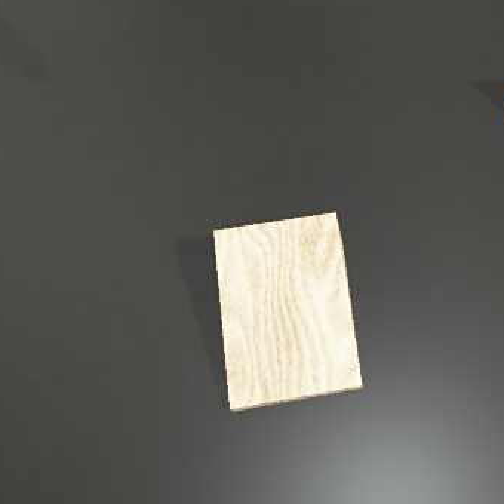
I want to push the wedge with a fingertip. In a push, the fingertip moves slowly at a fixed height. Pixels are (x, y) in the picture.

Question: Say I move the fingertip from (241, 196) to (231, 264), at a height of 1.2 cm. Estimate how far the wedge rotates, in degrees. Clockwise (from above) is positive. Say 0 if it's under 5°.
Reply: -15
